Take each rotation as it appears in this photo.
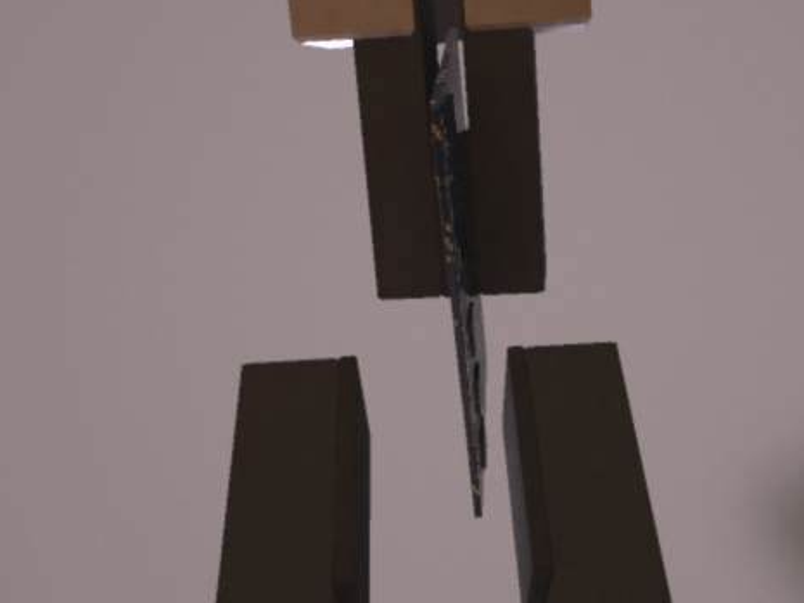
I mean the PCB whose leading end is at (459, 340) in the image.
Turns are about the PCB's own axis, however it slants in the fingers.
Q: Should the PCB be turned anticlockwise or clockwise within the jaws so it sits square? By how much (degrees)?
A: Anticlockwise, 0.5°
